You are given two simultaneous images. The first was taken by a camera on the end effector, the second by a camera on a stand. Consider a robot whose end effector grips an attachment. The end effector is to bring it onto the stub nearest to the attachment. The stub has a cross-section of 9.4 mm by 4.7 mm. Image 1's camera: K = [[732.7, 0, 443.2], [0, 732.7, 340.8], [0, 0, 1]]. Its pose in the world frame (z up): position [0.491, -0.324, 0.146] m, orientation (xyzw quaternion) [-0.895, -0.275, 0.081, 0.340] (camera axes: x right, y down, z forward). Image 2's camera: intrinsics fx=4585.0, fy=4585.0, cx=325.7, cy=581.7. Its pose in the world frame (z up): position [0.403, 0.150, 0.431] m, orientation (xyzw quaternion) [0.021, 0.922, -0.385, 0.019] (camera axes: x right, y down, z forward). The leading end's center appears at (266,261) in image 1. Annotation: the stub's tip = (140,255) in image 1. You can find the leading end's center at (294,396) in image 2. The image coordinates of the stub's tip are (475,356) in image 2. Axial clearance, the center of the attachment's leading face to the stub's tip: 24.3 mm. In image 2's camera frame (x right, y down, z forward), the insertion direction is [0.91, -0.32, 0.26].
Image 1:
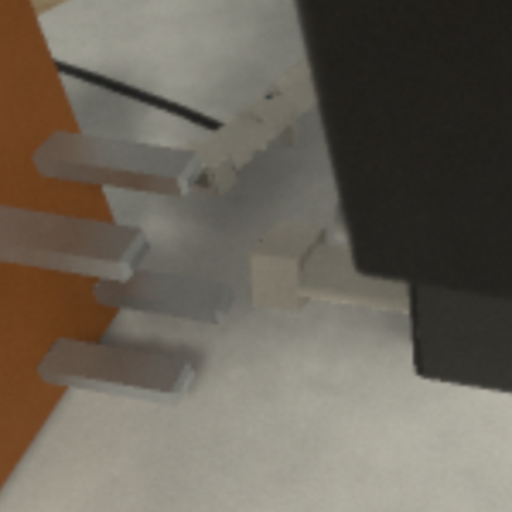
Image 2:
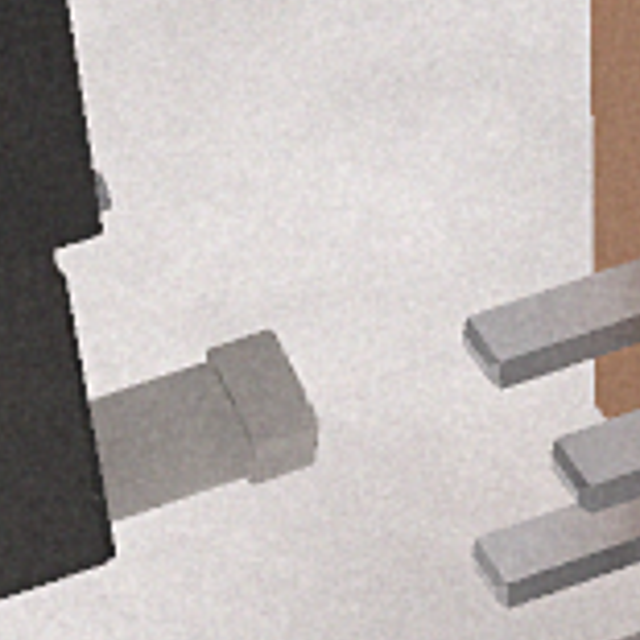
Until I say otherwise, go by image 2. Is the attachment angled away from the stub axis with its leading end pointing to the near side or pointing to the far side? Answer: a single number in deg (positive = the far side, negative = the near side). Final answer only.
0
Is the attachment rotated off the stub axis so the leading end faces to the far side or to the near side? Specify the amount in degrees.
0°
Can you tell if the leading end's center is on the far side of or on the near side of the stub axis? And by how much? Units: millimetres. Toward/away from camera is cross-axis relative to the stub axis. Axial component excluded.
near side, 2.6 mm
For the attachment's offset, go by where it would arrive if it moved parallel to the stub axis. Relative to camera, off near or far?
Near
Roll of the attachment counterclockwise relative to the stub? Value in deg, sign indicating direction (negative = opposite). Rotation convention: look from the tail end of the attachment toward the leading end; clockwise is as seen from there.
-17
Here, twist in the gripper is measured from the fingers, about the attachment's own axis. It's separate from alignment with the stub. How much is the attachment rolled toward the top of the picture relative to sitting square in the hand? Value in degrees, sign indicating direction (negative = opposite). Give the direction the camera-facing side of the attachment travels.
-28
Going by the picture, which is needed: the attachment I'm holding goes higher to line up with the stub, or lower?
lower
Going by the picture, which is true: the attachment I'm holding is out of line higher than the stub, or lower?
higher
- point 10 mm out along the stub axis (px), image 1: (192,264)
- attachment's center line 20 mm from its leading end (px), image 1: (377,279)
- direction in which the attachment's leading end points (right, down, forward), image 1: [-0.98, -0.17, 0.09]
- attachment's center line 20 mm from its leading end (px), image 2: (141,447)
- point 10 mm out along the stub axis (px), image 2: (401,381)
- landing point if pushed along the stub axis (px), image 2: (475,334)
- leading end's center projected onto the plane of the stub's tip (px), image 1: (135,239)
